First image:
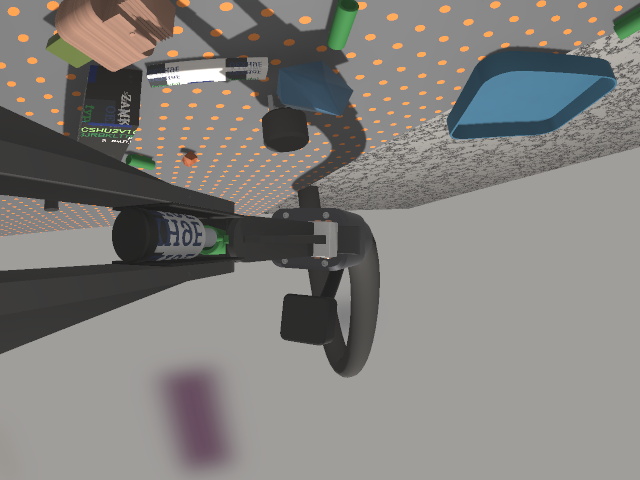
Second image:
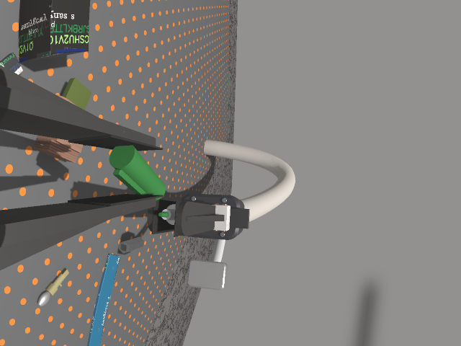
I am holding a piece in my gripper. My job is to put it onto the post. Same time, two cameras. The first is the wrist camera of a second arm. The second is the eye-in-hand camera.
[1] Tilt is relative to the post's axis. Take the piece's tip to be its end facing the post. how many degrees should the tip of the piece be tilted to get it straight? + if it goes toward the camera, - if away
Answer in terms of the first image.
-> -17°
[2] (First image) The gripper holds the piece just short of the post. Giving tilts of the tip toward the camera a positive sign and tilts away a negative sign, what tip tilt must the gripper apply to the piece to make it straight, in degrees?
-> -17°
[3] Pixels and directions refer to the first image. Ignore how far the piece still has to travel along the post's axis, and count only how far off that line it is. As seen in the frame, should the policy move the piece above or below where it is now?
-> Above
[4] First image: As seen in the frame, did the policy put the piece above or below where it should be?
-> Below
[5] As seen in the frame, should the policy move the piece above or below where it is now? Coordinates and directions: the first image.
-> Above
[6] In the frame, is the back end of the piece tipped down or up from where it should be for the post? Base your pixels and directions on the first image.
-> down
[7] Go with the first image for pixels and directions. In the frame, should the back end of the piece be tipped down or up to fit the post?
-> up
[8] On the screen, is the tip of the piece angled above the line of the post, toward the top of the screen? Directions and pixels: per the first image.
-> Yes
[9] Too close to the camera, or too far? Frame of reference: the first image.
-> Too far.
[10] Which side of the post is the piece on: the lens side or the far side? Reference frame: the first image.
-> the far side
